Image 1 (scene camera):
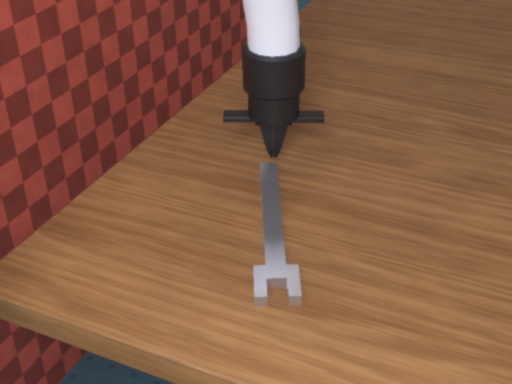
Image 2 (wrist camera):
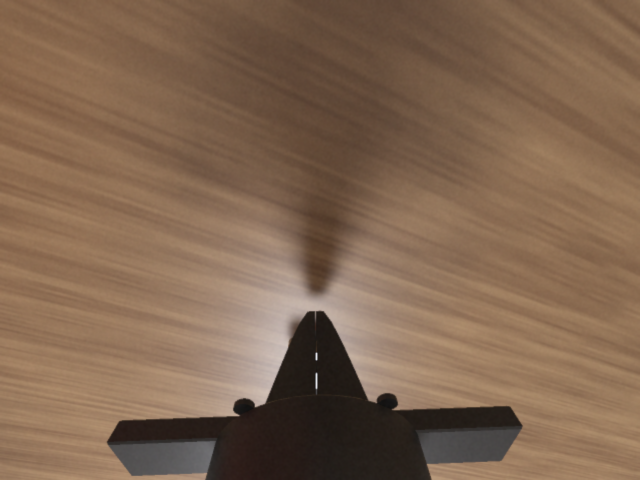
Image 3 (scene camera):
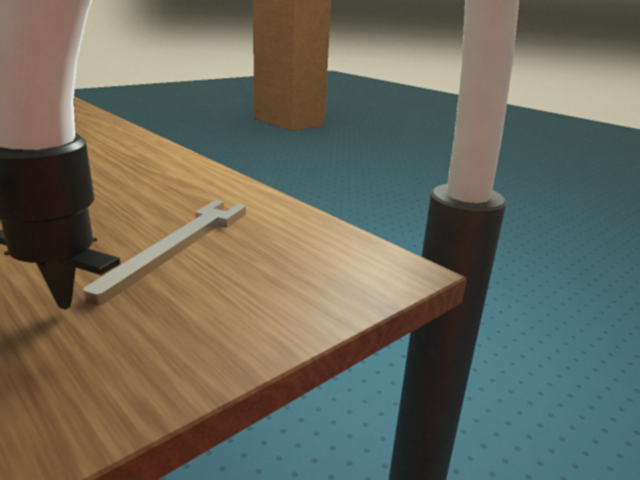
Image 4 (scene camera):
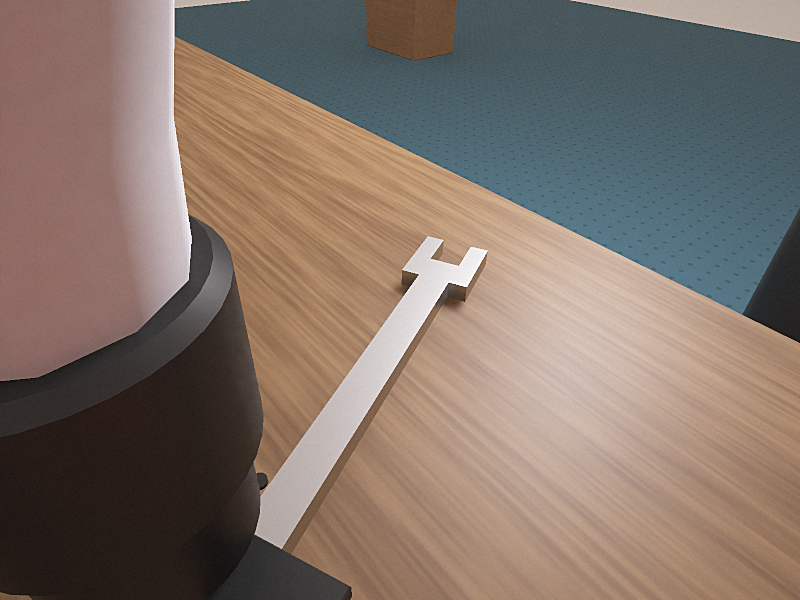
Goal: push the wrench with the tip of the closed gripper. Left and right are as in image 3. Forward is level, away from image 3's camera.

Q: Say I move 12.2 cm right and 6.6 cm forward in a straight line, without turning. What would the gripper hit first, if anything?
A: The wrench
